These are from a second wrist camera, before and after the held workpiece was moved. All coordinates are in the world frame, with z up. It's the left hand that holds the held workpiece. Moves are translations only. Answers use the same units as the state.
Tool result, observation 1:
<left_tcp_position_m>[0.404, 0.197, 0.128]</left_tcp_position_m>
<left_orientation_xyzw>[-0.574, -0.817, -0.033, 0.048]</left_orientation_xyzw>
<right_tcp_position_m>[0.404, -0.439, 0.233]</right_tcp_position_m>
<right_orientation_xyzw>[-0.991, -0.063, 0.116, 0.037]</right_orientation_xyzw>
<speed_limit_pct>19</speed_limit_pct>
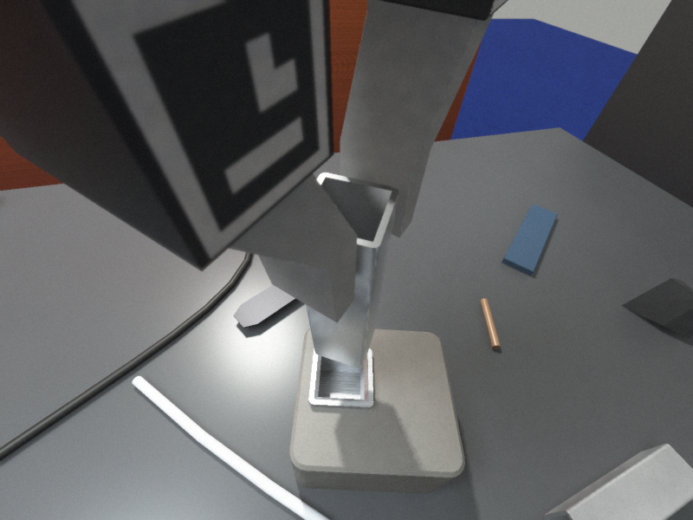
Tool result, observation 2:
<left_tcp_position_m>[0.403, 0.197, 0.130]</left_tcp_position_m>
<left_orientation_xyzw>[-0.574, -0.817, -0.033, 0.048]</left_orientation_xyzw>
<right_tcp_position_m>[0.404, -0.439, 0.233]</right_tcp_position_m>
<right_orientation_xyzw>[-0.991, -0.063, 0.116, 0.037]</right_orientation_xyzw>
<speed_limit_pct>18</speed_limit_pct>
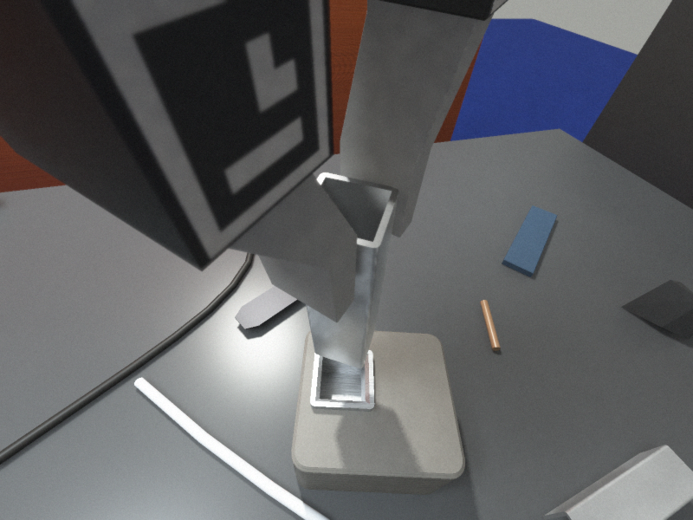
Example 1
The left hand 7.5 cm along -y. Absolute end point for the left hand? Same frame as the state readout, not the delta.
[0.403, 0.122, 0.130]
